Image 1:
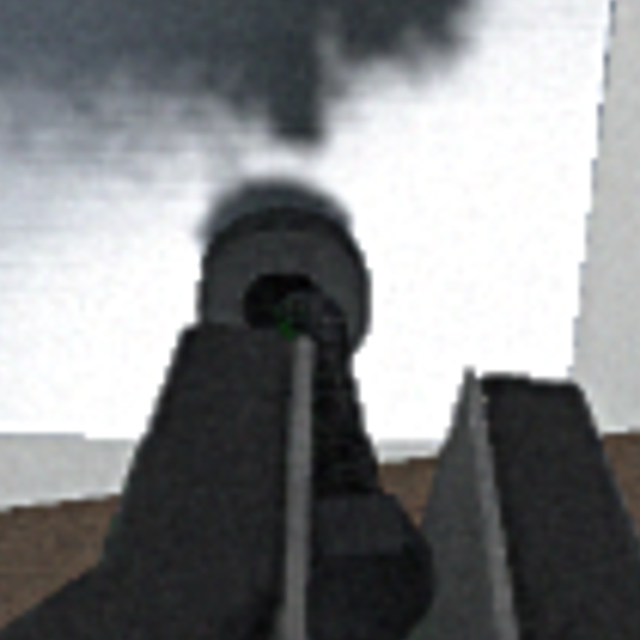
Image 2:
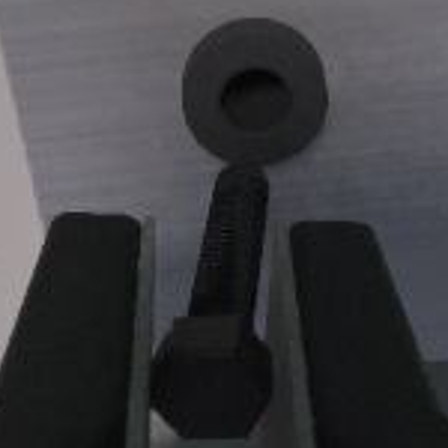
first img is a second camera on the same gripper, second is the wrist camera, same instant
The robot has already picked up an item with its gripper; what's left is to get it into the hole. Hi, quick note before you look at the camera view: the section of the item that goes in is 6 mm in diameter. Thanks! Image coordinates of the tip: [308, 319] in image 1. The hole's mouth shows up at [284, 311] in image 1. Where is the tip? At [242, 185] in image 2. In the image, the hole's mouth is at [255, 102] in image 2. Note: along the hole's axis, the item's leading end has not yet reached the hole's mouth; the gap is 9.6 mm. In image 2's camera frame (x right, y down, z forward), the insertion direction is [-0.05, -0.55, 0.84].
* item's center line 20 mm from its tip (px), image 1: [334, 462]
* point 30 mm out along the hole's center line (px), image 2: [269, 249]
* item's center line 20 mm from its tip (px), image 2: [224, 292]
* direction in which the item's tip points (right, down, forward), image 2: [0.06, -0.54, 0.84]
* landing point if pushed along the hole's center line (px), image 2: [239, 143]
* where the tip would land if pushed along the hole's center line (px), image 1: [310, 264]

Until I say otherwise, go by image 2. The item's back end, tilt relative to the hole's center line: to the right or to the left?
left

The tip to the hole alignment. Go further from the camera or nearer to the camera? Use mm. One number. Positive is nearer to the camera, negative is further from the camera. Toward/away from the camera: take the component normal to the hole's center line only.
4.8

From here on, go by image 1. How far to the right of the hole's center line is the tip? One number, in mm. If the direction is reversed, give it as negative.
2.1
